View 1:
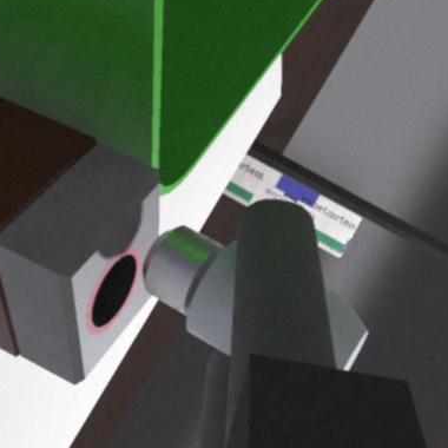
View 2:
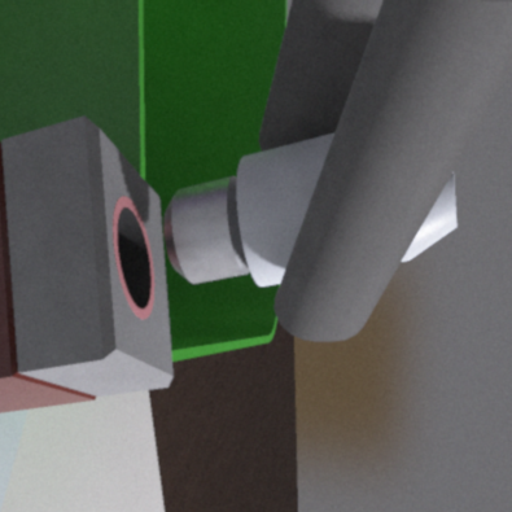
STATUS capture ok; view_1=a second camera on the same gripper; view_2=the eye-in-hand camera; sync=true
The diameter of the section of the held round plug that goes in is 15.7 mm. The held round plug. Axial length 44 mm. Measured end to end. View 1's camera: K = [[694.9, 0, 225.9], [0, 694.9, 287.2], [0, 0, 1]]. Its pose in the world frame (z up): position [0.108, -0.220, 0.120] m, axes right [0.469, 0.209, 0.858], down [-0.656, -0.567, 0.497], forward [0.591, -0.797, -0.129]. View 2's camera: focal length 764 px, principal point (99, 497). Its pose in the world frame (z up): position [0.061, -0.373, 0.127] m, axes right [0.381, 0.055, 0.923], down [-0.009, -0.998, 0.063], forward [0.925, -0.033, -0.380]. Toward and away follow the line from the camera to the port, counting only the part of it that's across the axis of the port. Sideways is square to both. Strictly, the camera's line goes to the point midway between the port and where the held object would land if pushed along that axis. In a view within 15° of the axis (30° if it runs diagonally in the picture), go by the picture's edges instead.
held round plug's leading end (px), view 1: (158, 254)
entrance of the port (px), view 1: (114, 290)
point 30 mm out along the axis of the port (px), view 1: (245, 355)
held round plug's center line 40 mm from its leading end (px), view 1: (331, 351)
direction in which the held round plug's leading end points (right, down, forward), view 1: [-0.84, -0.47, 0.26]
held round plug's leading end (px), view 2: (175, 239)
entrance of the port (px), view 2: (134, 258)
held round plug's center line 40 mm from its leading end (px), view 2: (424, 186)
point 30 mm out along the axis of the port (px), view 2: (323, 219)
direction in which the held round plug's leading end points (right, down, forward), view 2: [-0.89, 0.05, 0.44]
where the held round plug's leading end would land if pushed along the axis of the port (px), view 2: (150, 245)
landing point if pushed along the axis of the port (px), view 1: (139, 245)
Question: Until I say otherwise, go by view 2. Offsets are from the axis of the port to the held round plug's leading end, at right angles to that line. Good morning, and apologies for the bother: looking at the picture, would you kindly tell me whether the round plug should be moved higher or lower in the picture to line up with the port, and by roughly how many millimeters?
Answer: Lower, by 2 mm
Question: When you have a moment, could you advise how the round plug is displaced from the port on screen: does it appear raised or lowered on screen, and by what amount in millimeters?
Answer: Raised, 2 mm
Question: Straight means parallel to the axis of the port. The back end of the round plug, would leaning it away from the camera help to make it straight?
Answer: Yes
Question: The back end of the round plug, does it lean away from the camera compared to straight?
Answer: No
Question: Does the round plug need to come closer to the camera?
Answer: Yes.
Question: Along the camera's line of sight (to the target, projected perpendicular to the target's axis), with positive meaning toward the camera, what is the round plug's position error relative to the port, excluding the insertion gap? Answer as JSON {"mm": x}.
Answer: {"mm": -10}
